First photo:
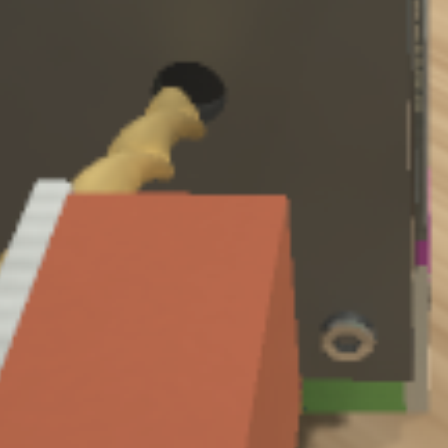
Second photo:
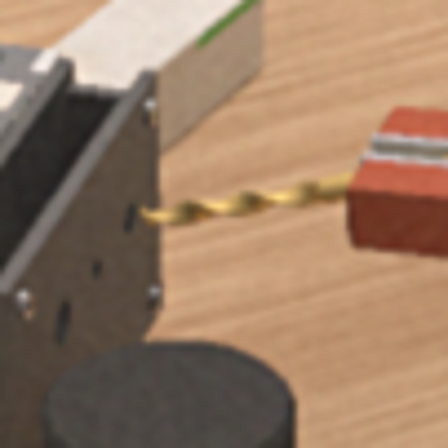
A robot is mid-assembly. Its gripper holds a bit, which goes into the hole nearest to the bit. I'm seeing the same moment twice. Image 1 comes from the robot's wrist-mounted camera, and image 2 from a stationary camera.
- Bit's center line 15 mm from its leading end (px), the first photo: (138, 164)
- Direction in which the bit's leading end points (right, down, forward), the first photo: [0.03, -0.21, 0.98]
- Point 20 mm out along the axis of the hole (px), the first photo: (146, 252)
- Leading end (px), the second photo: (147, 219)
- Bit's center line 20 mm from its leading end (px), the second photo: (249, 202)
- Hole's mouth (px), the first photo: (189, 93)
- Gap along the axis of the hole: 3 mm
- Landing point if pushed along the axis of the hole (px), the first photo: (188, 89)
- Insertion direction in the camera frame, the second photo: [-0.93, -0.17, 0.34]
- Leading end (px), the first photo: (182, 112)
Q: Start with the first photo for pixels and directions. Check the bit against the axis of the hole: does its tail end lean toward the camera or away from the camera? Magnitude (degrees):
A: Toward, 18 deg
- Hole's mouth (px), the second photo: (130, 218)
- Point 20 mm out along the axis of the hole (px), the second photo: (239, 234)
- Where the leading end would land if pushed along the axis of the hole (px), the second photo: (130, 216)
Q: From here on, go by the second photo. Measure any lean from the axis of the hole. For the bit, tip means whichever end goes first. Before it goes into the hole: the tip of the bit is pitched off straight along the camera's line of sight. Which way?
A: Away from the lens
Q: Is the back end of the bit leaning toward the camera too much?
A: Yes
